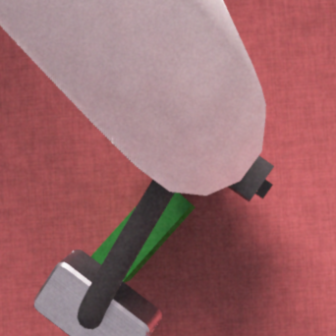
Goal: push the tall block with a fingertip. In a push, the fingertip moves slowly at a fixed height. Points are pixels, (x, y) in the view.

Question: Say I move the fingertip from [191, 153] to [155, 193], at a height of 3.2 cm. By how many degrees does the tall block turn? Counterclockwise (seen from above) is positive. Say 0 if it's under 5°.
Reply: 6
